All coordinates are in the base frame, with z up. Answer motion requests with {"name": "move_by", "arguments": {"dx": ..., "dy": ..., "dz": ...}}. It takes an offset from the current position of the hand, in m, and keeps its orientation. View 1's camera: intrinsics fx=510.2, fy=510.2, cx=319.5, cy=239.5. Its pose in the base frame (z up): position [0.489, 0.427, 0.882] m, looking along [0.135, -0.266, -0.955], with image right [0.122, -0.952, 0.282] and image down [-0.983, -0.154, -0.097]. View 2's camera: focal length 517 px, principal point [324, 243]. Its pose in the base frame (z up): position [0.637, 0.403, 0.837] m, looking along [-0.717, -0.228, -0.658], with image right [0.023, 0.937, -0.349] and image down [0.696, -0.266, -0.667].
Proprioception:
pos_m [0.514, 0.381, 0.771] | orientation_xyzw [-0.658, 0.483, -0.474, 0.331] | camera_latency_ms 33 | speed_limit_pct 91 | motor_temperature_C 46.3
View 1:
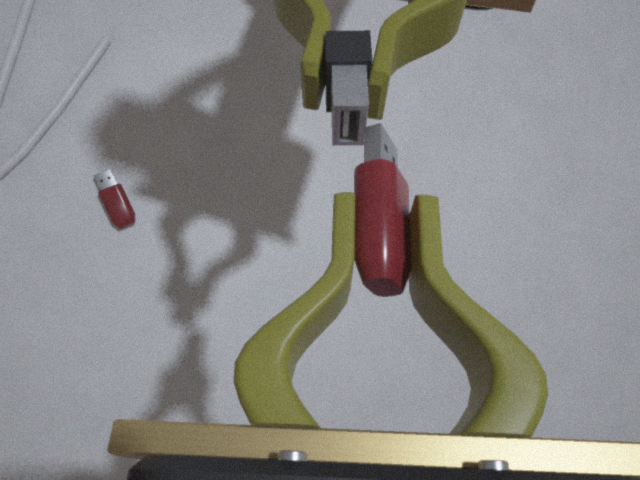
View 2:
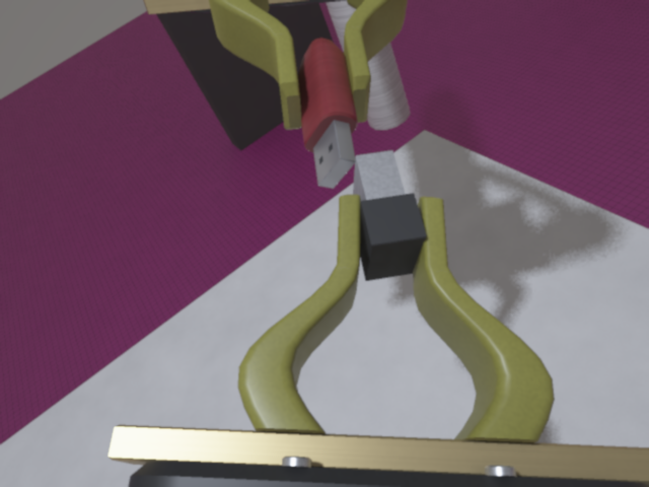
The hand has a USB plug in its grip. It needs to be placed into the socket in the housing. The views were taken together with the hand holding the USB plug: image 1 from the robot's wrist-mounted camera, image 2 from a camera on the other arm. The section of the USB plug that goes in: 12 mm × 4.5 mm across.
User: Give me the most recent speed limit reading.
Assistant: 91%

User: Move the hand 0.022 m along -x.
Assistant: {"name": "move_by", "arguments": {"dx": -0.022, "dy": 0.000, "dz": 0.000}}

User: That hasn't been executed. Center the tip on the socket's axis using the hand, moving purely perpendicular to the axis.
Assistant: {"name": "move_by", "arguments": {"dx": 0.000, "dy": 0.008, "dz": -0.001}}
